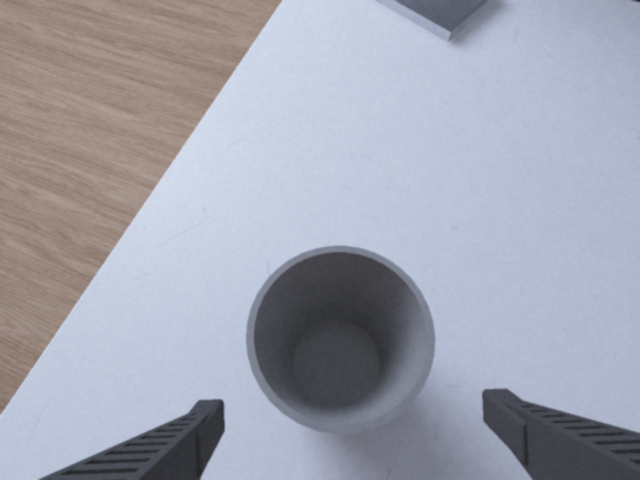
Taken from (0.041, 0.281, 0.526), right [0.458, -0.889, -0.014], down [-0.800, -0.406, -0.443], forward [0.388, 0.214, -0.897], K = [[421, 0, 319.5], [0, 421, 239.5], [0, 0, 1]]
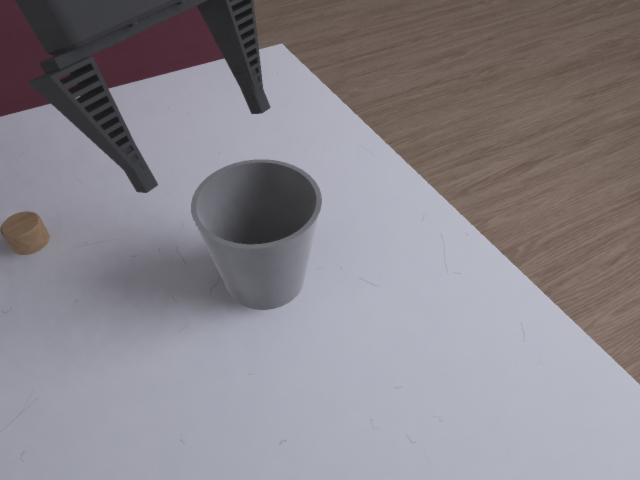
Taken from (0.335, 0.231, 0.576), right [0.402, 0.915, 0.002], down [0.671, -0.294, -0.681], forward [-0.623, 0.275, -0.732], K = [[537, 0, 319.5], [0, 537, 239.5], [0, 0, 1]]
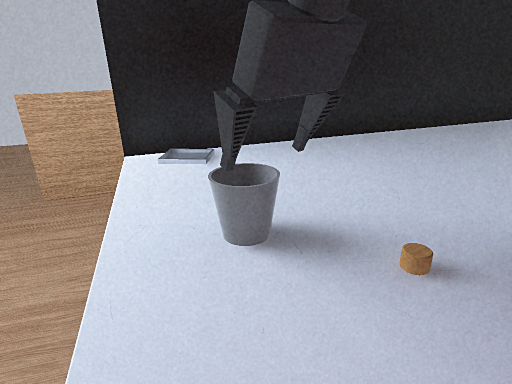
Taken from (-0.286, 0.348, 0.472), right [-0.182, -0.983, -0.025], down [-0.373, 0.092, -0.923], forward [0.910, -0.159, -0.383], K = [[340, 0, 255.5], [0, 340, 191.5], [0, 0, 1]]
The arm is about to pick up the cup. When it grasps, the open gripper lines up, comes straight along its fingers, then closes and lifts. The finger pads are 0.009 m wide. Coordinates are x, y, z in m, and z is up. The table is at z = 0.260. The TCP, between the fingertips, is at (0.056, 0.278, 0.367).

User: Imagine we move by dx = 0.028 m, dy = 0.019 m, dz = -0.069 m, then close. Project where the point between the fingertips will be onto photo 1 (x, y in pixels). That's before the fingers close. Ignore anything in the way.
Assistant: (337, 353)

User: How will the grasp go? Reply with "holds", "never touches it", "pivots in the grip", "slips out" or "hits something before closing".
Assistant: holds

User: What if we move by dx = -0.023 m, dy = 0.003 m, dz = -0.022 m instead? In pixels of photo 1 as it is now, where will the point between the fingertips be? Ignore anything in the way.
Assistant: (317, 470)

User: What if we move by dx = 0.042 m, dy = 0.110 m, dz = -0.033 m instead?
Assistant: (189, 232)
